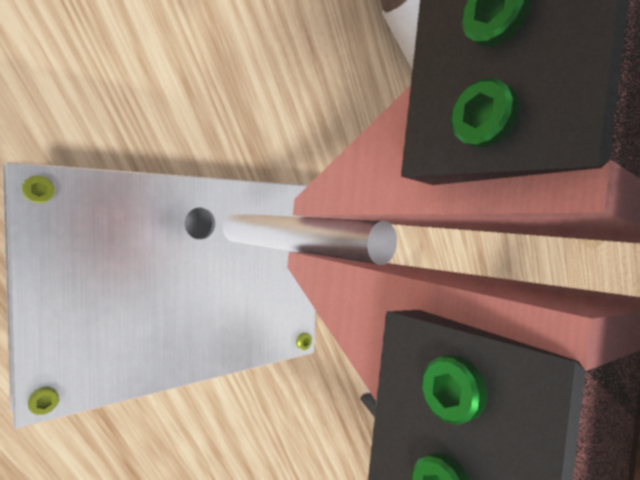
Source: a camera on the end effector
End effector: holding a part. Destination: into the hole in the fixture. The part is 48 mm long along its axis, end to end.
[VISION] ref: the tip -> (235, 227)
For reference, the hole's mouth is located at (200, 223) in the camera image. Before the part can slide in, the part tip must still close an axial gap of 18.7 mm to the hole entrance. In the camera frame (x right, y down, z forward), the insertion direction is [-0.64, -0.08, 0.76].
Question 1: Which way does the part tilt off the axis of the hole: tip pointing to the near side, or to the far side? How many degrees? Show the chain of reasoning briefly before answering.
Tip at (235, 227)
30 mm back along its center line: (312, 235)
If it were straight, that would be at (312, 235)
The difference has a component of 0.0 px to the far side
At about 4.08 px/mm, that's 0.0 / 4.08 = 0.0 mm
Its tail end leans asin(0.0 / 30) = 0° that way
Answer: 0 degrees
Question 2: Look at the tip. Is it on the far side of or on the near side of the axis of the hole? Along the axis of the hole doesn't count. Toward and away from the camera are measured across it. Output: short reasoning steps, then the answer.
Tip at (235, 227), hole at (200, 223)
Gap along the axis ≈ 18.7 mm
Pushed straight in, it lands at (203, 224)
Its miss has a component of 2.8 px to the far side
Scale that way ≈ 3.4 px/mm
Offset = 2.8 / 3.4 = 0.8 mm
Answer: Far side
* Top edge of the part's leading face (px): (237, 213)
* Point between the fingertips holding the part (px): (303, 234)
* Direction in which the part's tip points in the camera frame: [-0.64, -0.08, 0.76]
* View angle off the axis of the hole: 24 degrees
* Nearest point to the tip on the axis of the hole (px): (232, 226)
